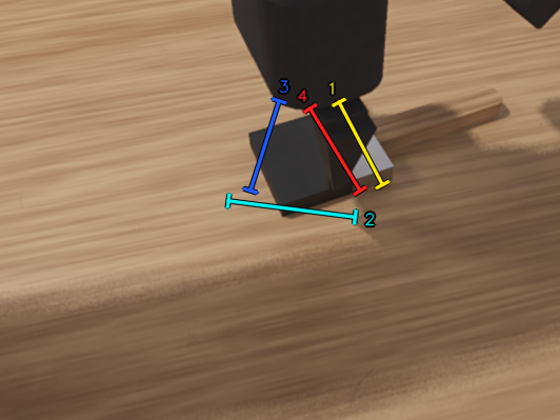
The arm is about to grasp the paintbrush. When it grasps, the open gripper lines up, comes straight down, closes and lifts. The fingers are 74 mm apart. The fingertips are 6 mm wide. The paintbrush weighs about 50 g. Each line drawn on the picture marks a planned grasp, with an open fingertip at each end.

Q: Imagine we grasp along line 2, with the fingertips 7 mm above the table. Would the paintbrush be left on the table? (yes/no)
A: yes
